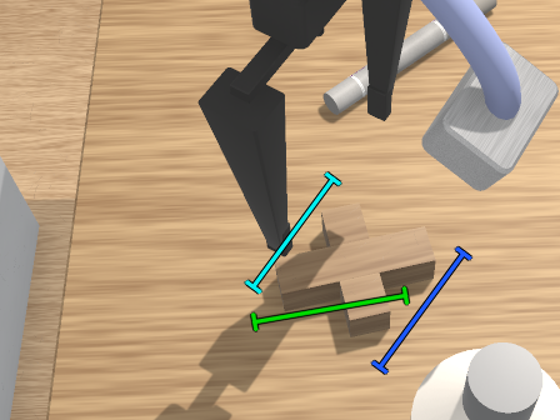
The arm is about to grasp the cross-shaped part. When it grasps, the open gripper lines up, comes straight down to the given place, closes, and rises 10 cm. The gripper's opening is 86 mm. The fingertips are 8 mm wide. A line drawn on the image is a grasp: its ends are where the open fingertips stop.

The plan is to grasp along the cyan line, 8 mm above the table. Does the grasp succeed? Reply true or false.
false
